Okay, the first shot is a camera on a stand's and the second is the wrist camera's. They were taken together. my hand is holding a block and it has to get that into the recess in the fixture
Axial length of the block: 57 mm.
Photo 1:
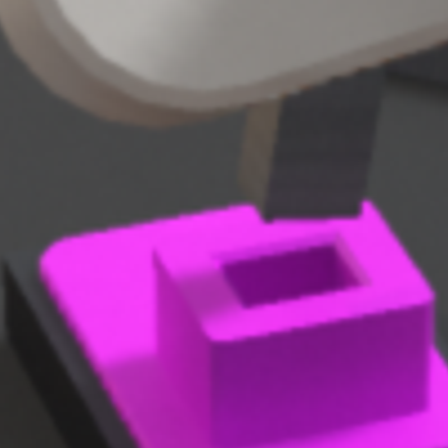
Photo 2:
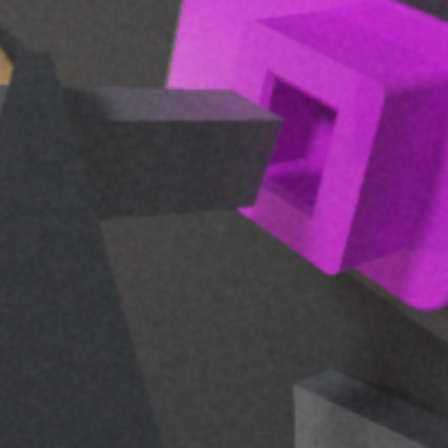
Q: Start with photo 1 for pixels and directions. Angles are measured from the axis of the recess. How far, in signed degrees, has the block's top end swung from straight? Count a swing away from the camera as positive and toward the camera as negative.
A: +2.6°
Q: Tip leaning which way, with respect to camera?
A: Toward the camera.
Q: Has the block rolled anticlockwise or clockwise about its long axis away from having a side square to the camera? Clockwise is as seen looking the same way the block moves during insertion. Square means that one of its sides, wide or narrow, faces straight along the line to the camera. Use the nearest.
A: anticlockwise
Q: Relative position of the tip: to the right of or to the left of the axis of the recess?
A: right
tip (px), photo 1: [298, 203]
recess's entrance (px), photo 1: [291, 269]
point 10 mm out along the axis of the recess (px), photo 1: [291, 203]
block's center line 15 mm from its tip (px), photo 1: [315, 101]
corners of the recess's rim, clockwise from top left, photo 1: [219, 256], [333, 235], [364, 282], [249, 303]
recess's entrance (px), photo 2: [289, 142]
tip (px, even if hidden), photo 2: [245, 147]
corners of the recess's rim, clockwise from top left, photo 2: [270, 78], [332, 112], [308, 209], [249, 170]
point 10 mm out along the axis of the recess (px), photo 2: [243, 153]
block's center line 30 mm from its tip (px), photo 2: [91, 152]
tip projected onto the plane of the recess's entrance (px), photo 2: [290, 137]
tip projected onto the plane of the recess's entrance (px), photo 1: [298, 268]
